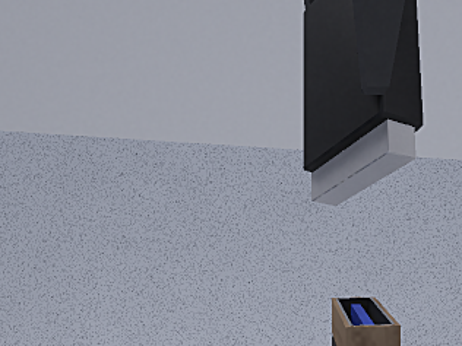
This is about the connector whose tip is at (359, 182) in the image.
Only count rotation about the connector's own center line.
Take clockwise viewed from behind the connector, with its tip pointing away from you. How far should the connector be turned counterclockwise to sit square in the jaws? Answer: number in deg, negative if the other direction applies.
-18
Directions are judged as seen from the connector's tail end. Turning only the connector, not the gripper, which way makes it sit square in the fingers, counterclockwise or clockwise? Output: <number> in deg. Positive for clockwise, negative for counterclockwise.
+18
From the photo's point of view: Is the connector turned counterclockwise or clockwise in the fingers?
Clockwise
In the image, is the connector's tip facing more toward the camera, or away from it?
Toward
